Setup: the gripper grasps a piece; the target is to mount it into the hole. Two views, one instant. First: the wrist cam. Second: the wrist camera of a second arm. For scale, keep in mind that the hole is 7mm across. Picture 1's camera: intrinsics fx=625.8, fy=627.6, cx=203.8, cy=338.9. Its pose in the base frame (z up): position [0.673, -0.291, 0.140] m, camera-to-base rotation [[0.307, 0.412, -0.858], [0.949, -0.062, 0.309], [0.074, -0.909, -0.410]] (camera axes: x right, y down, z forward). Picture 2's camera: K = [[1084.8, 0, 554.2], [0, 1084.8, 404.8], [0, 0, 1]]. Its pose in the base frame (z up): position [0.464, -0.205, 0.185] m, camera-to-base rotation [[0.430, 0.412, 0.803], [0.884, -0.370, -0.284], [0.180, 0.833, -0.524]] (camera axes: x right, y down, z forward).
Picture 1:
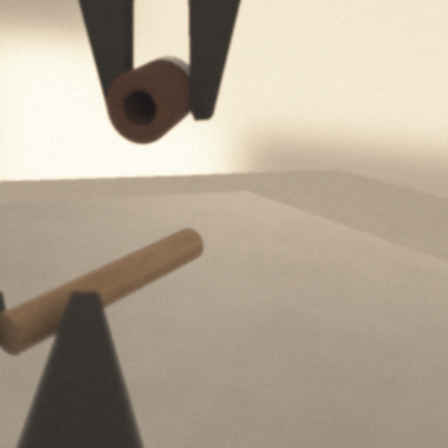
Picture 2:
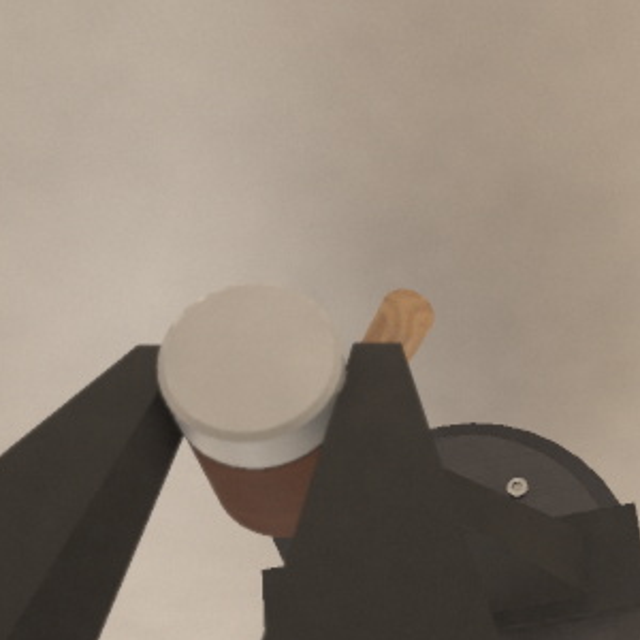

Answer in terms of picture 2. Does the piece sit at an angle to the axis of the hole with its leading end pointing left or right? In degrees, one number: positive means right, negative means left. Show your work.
Leading end at (408, 311)
10 mm back along its center line: (383, 354)
If it were straight, that would be at (410, 351)
The difference has a component of 27.2 px left
At about 7.97 px/mm, that's 27.2 / 7.97 = 3.4 mm
Its back end leans asin(3.4 / 10) = 20° that way, so its leading end points right
Answer: +20

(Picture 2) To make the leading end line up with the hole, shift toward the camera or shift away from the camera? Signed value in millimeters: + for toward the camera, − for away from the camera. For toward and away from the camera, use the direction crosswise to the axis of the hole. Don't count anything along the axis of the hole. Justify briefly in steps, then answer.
Picture 2: leading end at (408, 311), hole at (288, 469)
Picture 1: leading end at (190, 243), hole at (138, 109)
Let g be the gap along the axis, d the offset away from picture 2's camera, and s the offset to the right in picture 2
s ≈ 15.3 mm
In picture 2 it looks -13.2 mm out along the axis: 0.39 g - 0.91 d + 0.16 s = -13.2
In picture 1 it looks 5.1 mm out along the axis: 0.36 g + 0.56 d - 0.74 s = 5.1
Solving: g = 11.3 mm, d = 22.0 mm
Answer: +22.0

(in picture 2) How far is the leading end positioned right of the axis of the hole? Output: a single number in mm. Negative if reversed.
+15.3
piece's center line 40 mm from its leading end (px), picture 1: (48, 314)
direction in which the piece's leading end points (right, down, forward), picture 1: [0.53, -0.39, 0.75]
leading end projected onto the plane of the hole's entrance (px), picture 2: (405, 261)
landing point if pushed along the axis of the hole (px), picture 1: (202, 224)

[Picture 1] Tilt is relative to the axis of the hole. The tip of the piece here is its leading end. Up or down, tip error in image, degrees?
Down 3°

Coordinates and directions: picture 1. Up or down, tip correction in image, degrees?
Up 3°
